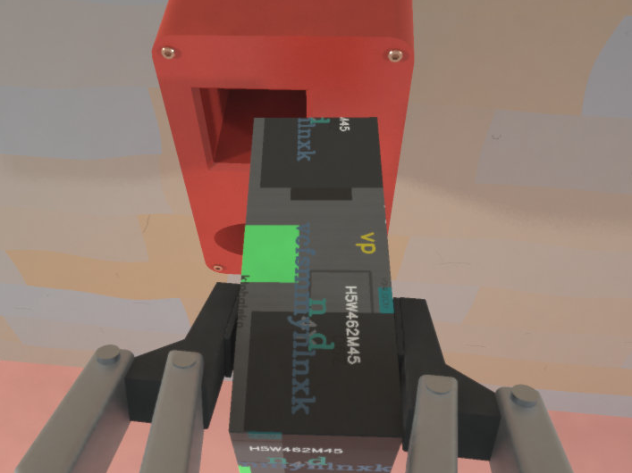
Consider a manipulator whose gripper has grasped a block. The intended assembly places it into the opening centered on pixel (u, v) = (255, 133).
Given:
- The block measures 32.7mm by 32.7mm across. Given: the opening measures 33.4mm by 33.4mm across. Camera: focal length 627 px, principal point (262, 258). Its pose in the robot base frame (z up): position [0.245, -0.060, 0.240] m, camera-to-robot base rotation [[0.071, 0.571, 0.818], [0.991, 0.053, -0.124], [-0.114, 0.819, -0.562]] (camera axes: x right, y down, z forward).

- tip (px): (314, 160)
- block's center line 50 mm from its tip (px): (314, 309)
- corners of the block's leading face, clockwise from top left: (254, 117), (377, 116), (367, 197), (260, 197)
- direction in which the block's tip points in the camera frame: [0.05, -0.81, 0.58]
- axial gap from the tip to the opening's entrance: 22.9 mm
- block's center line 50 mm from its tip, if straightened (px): (300, 310)
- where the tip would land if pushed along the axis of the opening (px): (319, 105)

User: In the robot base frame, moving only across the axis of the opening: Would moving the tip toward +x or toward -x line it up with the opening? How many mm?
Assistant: +x, 12.4 mm

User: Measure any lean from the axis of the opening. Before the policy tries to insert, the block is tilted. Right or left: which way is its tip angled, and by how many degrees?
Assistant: Left, 3.7 degrees

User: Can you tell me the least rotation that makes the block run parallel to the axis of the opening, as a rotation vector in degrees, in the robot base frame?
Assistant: [4, 1, 0]

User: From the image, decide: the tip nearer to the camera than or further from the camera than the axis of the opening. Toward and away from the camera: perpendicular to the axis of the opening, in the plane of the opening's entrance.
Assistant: nearer

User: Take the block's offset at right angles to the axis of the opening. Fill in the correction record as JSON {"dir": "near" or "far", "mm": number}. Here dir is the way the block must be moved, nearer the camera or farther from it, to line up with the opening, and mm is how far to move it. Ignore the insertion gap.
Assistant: {"dir": "far", "mm": 15.2}

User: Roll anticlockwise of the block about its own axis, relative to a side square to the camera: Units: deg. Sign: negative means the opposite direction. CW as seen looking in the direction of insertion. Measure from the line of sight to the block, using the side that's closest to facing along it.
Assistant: -0.8

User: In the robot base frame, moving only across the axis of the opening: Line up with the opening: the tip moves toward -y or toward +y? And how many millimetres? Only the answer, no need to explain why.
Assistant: -y, 20.8 mm

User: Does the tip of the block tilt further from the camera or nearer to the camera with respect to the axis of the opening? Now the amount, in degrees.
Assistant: further, 1.2°

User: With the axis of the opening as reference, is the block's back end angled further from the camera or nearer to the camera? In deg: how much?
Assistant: nearer, 1.2°

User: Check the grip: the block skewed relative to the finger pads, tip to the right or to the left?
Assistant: left

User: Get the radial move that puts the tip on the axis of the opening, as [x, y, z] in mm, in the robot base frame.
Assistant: [12.4, -20.8, 0.0]

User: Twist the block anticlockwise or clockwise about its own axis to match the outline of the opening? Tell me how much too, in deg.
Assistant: anticlockwise, 1.0°

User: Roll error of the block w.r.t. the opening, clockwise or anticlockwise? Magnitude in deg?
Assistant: clockwise, 1.0°
